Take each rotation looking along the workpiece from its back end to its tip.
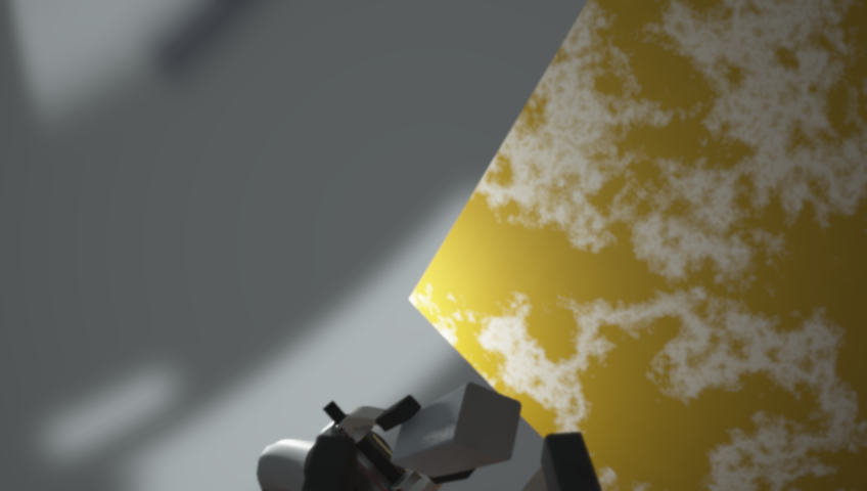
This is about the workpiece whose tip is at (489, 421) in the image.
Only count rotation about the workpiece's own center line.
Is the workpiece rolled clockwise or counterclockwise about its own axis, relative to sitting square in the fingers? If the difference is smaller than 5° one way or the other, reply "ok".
clockwise
